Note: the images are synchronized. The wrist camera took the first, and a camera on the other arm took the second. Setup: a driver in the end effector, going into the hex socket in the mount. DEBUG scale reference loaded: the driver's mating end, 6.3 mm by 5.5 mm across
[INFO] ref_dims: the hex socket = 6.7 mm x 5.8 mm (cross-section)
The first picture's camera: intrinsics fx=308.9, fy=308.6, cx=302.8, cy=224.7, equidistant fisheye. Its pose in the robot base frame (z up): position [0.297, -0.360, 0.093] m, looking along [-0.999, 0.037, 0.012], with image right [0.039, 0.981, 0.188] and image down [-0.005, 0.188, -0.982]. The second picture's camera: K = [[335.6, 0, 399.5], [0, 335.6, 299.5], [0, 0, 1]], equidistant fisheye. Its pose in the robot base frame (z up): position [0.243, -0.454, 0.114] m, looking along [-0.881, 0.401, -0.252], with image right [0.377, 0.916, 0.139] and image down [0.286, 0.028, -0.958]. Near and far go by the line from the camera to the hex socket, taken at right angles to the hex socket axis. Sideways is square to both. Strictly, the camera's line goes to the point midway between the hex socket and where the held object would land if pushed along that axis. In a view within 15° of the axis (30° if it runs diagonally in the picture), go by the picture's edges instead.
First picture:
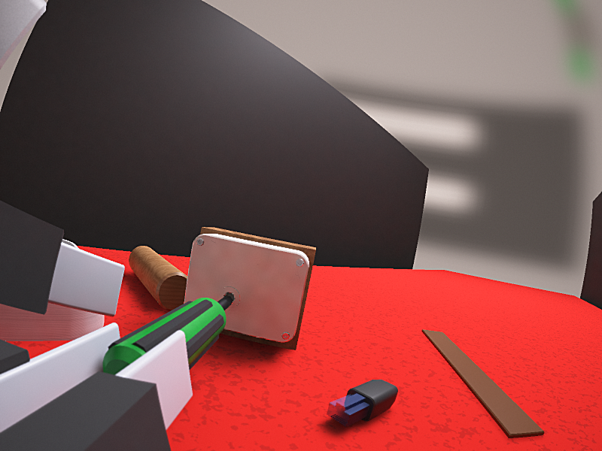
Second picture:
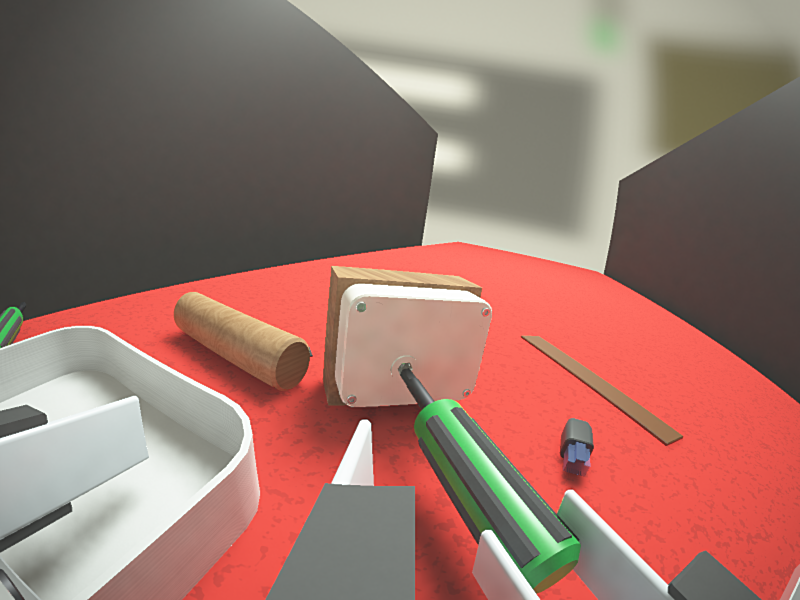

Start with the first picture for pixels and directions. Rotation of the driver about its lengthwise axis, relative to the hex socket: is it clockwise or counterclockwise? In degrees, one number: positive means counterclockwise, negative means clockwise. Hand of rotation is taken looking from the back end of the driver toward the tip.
+12
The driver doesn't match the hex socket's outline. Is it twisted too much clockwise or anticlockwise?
anticlockwise
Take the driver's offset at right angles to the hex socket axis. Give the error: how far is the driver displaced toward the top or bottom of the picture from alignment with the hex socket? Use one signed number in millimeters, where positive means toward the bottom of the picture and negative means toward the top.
+1.3 mm
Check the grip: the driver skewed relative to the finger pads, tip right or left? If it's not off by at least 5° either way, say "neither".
neither
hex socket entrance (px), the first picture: [229, 297]
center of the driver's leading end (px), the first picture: [228, 300]
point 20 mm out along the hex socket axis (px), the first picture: [219, 305]
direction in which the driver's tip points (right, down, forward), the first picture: [0.04, 0.02, 1.00]
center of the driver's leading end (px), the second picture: [405, 373]
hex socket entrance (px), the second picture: [405, 369]
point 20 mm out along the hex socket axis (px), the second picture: [420, 391]
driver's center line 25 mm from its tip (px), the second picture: [425, 402]
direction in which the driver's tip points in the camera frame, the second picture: [-0.31, -0.28, 0.91]
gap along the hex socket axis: 1.6 mm
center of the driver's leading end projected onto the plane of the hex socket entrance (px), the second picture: [404, 371]
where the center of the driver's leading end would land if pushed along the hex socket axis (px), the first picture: [228, 299]
